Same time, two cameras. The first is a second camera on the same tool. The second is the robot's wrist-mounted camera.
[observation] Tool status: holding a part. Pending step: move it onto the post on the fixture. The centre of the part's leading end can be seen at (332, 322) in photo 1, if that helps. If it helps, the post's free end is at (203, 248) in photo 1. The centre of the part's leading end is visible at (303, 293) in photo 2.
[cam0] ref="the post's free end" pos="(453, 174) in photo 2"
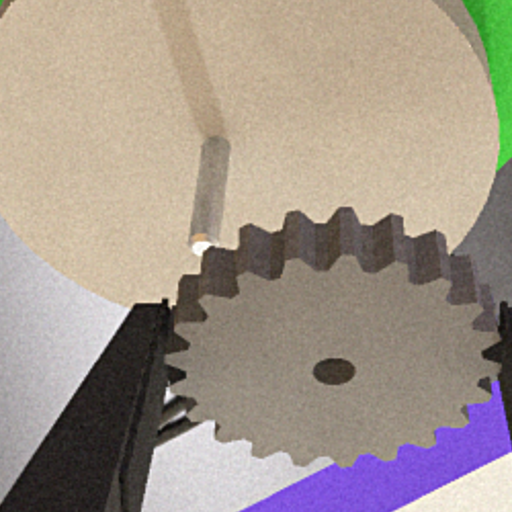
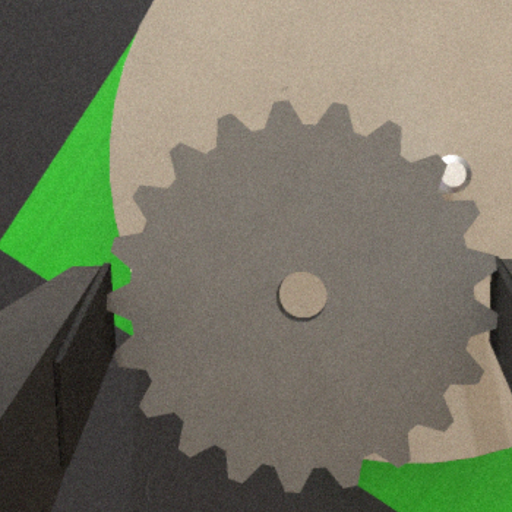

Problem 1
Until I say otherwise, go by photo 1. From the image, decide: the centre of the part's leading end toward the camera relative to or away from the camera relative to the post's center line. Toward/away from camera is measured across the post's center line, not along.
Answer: Toward
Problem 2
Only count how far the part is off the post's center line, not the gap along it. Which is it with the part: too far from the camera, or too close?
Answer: Too close to the camera, 18 mm.
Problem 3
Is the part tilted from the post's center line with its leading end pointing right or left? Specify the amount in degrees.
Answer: Left, 2°
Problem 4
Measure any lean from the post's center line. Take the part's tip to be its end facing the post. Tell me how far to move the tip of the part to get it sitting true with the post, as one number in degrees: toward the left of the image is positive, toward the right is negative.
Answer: -2°
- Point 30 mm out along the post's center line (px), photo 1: (185, 380)
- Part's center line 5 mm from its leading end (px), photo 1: (333, 349)
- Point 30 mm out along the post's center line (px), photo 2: (479, 167)
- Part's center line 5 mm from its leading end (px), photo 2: (302, 295)
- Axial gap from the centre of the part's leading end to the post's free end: 32 mm
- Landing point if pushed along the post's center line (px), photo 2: (303, 281)
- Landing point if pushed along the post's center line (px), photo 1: (333, 184)
